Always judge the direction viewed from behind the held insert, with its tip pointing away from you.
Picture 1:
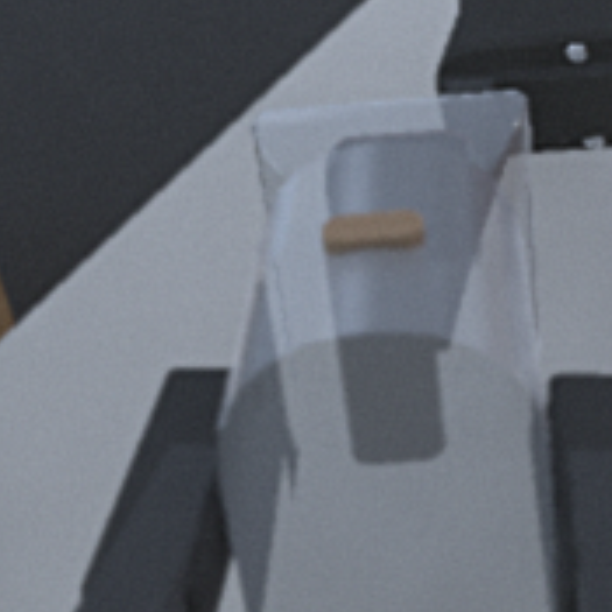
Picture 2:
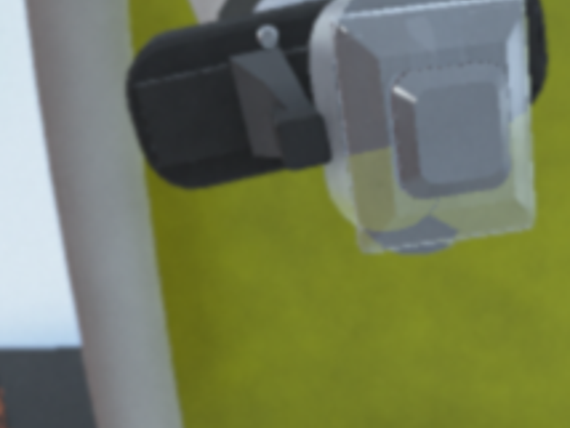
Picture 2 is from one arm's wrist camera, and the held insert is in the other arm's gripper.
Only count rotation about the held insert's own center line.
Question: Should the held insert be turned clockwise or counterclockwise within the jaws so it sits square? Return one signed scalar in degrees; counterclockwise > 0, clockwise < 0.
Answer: -5
